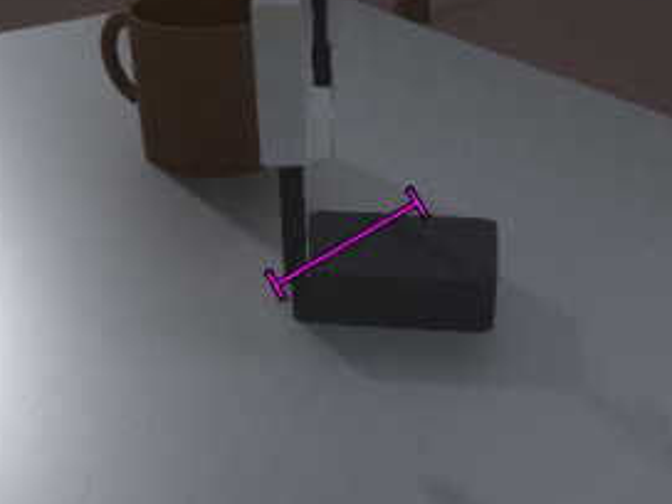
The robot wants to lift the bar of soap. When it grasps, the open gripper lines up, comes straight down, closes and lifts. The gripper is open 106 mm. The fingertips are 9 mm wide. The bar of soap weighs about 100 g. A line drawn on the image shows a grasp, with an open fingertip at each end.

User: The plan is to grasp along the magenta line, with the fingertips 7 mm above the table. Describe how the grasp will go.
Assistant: It slips out as the fingers close.
